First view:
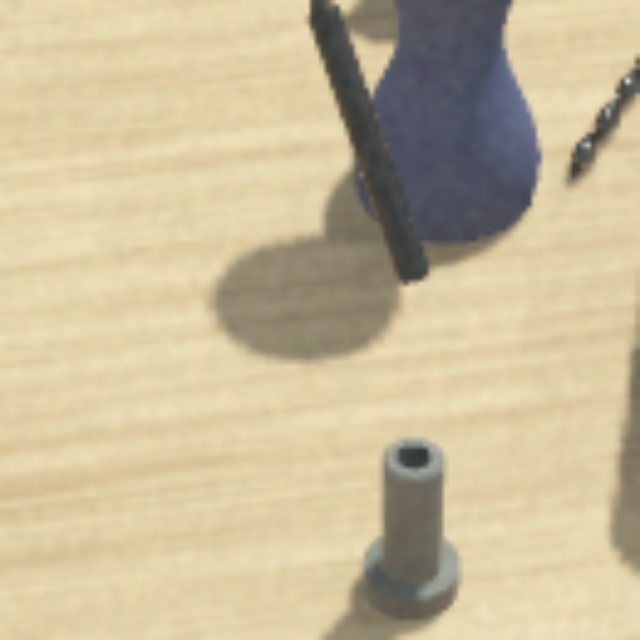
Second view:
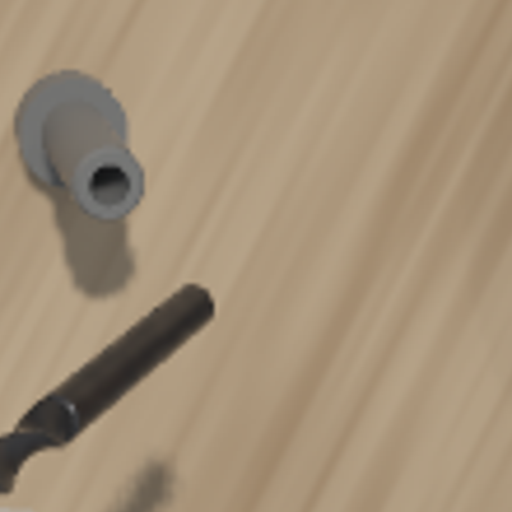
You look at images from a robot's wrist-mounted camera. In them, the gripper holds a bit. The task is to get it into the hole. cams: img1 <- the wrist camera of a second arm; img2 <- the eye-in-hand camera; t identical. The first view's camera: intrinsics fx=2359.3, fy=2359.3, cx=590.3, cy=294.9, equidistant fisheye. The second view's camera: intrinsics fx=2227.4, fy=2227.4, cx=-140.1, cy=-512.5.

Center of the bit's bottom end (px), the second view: (196, 304)
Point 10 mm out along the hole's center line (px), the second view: (134, 221)
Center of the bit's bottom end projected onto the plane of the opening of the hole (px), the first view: (411, 470)
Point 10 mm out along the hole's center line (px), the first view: (415, 386)
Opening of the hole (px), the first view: (413, 456)
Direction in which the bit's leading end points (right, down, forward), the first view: [0.31, 0.92, 0.23]
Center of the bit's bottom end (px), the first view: (415, 279)
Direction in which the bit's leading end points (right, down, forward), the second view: [0.47, 0.04, 0.88]
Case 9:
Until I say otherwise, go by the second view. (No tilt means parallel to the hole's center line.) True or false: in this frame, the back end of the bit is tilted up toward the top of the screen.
True
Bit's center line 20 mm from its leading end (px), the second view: (97, 386)
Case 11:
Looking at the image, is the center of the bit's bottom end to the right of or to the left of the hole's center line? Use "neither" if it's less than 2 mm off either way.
neither
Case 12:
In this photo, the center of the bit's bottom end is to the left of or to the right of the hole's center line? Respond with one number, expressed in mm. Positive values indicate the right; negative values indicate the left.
1.3
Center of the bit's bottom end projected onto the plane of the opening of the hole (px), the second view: (124, 201)
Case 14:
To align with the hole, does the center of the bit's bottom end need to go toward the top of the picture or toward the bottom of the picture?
Up
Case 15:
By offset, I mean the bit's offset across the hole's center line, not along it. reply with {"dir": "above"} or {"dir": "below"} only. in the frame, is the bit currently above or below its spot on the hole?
{"dir": "below"}
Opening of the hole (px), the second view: (109, 185)
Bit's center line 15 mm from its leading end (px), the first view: (364, 132)
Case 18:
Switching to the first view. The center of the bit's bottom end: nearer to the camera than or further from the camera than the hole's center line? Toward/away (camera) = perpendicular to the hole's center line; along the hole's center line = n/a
Nearer
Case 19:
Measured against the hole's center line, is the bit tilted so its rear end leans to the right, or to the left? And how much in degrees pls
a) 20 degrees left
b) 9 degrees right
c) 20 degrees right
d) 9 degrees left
a
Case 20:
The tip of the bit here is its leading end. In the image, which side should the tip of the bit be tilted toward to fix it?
Left
